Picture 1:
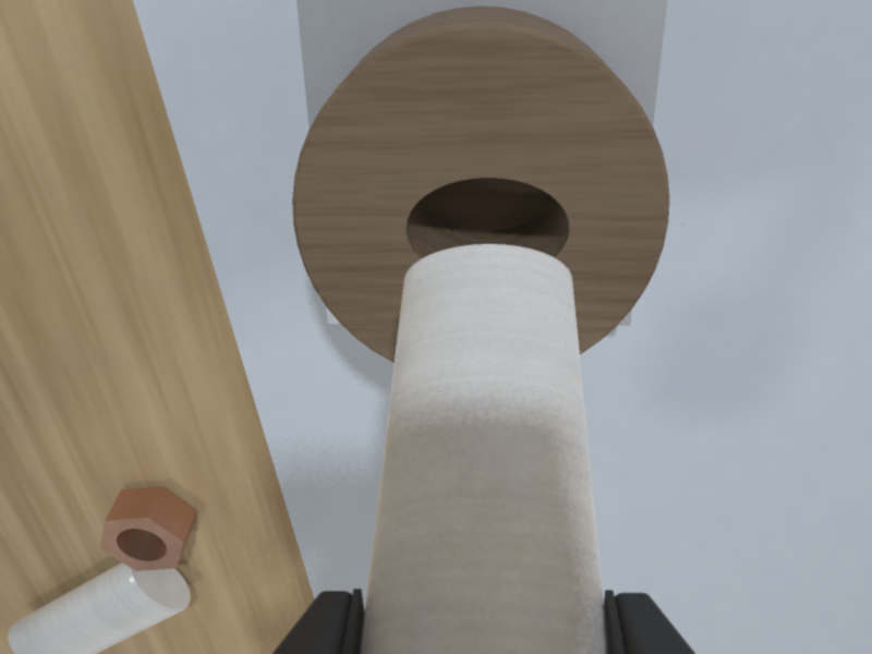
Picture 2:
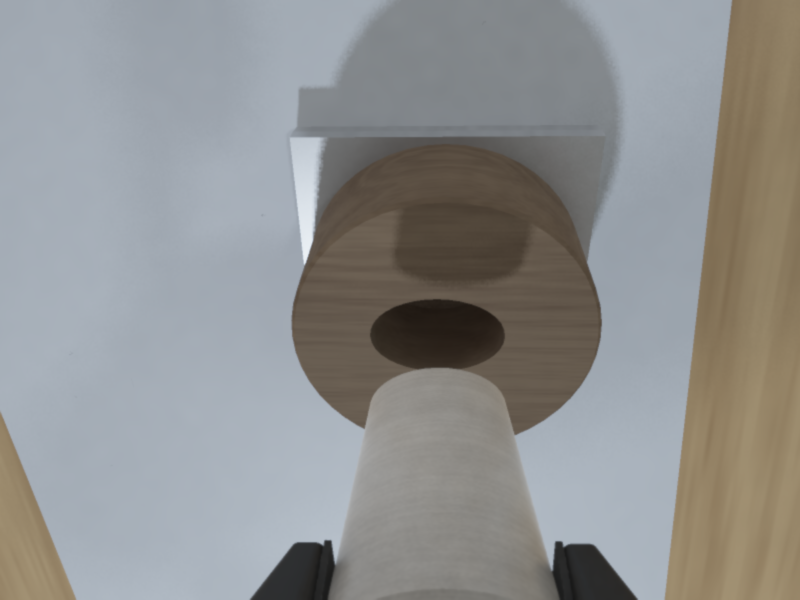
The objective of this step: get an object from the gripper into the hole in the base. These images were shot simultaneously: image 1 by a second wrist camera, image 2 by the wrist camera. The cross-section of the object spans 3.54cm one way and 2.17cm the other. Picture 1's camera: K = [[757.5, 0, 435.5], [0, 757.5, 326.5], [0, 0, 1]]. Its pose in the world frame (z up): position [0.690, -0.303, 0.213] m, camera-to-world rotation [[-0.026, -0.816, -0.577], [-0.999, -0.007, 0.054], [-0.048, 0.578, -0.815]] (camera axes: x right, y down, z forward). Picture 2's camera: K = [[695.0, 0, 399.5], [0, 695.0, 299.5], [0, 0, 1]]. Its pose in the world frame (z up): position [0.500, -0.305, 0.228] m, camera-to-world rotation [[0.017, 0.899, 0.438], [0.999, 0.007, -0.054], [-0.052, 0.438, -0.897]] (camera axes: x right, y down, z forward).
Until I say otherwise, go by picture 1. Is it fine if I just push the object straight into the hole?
Not yet. Tilt the object's rear end 19° towards the camera, pivoting on its tip. Then slide it straight in.
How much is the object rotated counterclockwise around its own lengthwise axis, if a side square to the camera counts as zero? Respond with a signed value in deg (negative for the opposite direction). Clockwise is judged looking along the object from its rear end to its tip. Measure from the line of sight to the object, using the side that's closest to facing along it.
1
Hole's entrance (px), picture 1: (487, 230)
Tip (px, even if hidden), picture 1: (487, 279)
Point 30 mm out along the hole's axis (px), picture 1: (488, 280)
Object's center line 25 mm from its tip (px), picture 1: (486, 370)
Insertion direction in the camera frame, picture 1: [0.05, -0.47, 0.88]
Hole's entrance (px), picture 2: (437, 336)
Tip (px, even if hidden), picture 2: (437, 405)
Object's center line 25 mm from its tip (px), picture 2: (438, 447)
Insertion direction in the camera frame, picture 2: [0.05, -0.55, 0.83]
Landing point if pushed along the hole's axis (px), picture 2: (437, 337)
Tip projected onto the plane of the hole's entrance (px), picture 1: (486, 228)
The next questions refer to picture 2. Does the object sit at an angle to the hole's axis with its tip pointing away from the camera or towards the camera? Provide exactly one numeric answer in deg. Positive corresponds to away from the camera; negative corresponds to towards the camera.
20
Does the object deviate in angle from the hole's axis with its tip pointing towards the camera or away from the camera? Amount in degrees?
Away, 20°
